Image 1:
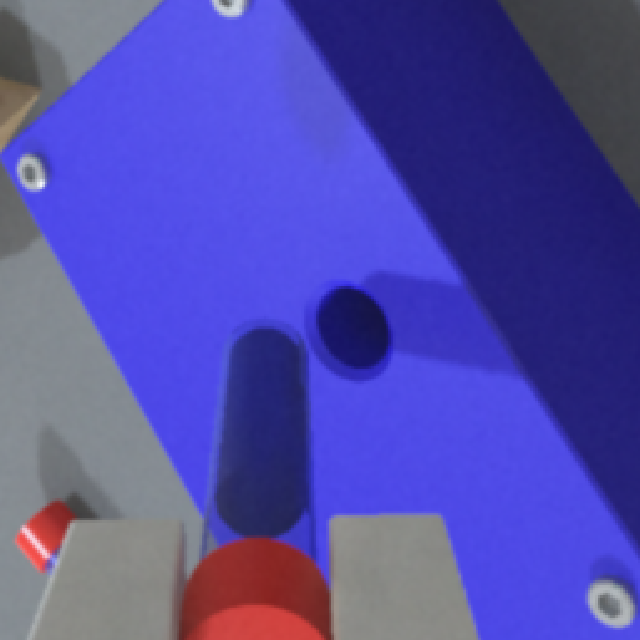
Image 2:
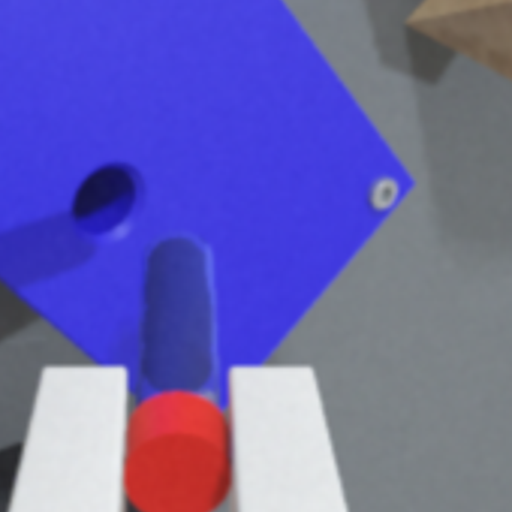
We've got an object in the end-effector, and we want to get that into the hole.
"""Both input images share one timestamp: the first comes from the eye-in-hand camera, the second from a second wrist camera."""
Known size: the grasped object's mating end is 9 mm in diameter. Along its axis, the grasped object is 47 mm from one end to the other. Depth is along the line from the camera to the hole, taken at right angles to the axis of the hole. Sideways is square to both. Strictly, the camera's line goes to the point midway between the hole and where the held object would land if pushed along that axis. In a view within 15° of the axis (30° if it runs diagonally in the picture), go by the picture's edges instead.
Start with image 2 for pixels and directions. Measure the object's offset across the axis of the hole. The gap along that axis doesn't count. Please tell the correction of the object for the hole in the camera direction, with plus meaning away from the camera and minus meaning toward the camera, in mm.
-2.8 mm

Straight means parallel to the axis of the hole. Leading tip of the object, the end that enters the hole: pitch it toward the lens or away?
Toward the lens

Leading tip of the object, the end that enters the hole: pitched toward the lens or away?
Away
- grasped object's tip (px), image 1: (265, 354)
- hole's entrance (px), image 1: (347, 330)
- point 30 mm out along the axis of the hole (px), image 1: (180, 449)
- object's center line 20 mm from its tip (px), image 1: (261, 459)
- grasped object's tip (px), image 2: (177, 258)
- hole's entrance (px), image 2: (108, 204)
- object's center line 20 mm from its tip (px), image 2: (177, 339)
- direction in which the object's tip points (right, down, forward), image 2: [0.00, -0.47, 0.88]
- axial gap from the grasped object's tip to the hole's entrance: 13.9 mm
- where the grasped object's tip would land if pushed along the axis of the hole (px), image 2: (119, 217)
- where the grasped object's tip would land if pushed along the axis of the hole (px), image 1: (335, 307)
